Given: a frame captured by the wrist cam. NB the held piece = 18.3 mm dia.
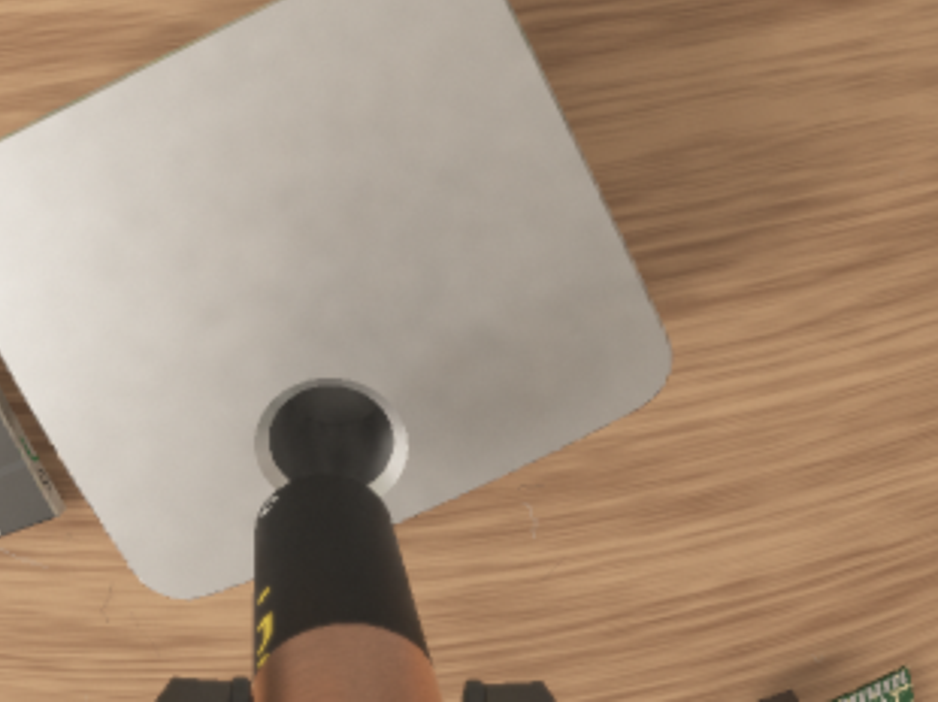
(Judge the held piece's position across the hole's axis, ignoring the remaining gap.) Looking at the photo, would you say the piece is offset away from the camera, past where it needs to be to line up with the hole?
Yes
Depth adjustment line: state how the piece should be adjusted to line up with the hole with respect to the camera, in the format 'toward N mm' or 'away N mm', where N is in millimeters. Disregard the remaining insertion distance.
toward 4.2 mm
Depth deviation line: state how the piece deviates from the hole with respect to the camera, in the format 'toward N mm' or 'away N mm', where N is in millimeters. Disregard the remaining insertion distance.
away 4.2 mm
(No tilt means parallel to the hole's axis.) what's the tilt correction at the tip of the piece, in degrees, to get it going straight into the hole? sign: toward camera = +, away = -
+3°
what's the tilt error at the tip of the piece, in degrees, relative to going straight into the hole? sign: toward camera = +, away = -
-3°
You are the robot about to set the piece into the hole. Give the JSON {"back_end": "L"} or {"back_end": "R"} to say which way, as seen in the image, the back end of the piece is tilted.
{"back_end": "R"}
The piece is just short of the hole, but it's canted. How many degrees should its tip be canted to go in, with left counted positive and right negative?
-5°
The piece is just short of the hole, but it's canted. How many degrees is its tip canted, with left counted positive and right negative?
+5°
